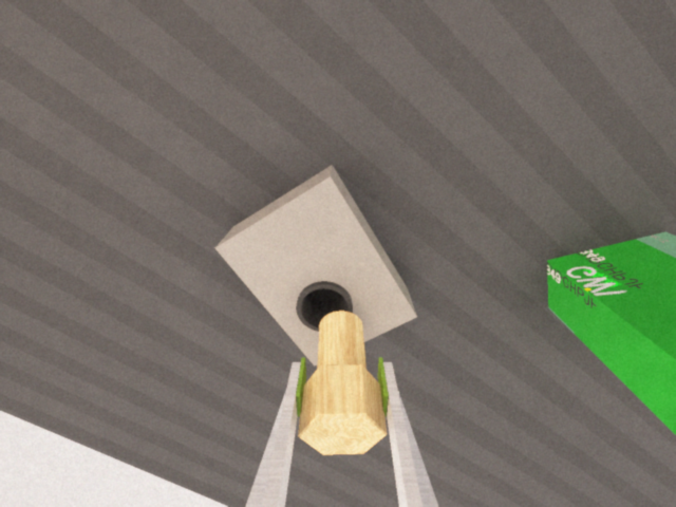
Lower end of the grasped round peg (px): [341, 326]
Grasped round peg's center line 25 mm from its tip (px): [341, 370]
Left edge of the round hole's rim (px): [300, 308]
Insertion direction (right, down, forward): [0.00, -0.42, 0.91]
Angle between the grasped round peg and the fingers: 10°
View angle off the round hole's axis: 34°
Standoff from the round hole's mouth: 2.6 mm
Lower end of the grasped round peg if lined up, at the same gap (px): [324, 312]
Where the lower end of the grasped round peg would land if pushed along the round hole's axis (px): [341, 323]

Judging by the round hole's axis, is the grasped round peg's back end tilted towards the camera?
No

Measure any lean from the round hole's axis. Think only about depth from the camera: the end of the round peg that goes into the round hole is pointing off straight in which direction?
Toward the camera

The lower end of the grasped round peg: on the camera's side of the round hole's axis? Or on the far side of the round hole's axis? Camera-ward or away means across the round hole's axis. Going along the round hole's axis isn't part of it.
Far side

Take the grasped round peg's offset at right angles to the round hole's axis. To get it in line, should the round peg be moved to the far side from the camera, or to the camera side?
To the camera side, 8.0 mm.
